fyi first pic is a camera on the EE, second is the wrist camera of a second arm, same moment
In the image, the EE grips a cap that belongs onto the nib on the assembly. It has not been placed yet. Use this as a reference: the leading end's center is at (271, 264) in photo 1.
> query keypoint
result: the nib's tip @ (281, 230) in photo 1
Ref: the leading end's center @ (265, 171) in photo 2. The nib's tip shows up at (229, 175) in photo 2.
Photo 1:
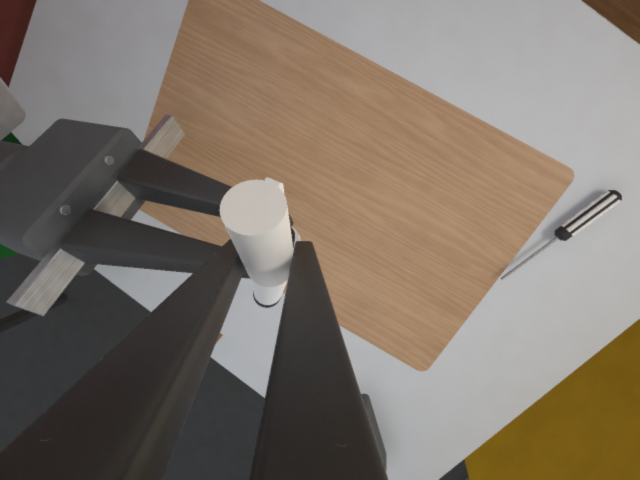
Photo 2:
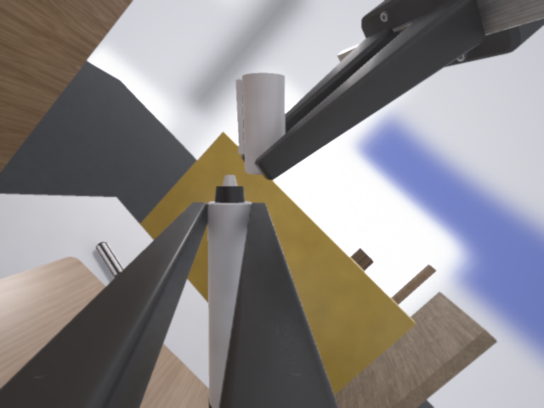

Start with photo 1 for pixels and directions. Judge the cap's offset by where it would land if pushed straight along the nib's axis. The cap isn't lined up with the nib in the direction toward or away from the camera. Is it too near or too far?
Too near

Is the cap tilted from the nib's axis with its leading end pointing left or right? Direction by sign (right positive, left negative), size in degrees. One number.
11

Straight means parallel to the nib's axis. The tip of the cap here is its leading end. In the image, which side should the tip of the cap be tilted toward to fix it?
Left

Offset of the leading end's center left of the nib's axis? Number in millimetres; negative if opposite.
1.2

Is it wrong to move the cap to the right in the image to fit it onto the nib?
No

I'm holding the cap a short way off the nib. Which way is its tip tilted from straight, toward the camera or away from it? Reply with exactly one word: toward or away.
toward

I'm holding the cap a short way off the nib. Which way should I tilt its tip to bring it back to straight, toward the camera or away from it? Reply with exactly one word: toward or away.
away
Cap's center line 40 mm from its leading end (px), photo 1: (253, 206)
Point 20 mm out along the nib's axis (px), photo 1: (287, 207)
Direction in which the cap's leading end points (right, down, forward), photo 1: [-0.03, 0.48, 0.88]
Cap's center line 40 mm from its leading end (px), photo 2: (263, 77)
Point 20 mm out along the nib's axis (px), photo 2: (229, 130)
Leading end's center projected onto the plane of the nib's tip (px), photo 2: (265, 175)
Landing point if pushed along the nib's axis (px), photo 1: (270, 266)

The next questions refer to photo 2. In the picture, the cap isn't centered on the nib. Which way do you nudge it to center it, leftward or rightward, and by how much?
Leftward, 15.9 mm

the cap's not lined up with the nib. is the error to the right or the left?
to the right
